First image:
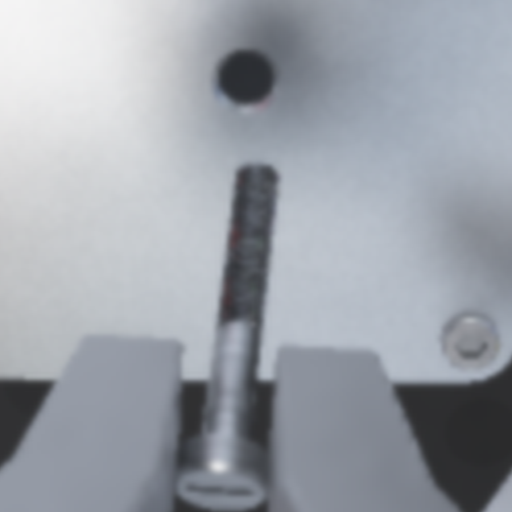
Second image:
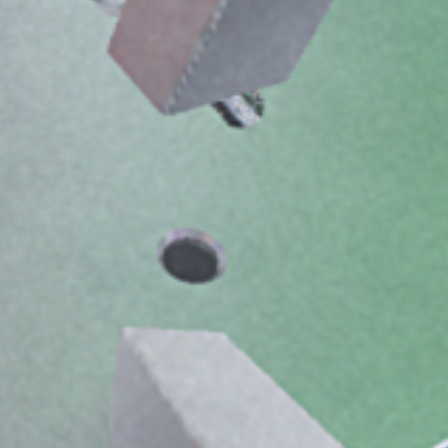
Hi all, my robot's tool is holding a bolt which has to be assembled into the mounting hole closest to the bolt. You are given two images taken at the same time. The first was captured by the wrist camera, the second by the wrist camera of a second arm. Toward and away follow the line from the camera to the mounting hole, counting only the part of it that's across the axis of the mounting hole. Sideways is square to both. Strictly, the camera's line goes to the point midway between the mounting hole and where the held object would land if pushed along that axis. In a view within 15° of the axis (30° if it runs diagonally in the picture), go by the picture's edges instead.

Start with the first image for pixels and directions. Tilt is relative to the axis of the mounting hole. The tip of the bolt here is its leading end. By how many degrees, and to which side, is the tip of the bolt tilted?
4° to the right

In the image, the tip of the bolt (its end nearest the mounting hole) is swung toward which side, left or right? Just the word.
right

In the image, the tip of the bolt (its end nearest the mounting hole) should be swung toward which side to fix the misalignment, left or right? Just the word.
left

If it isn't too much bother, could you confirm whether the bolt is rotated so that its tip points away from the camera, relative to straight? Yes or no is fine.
No

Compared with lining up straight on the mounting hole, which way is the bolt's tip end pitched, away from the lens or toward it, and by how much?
Toward the lens, 33°

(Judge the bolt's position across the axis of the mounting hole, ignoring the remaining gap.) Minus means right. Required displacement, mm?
1.4 mm

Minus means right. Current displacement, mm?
-1.4 mm
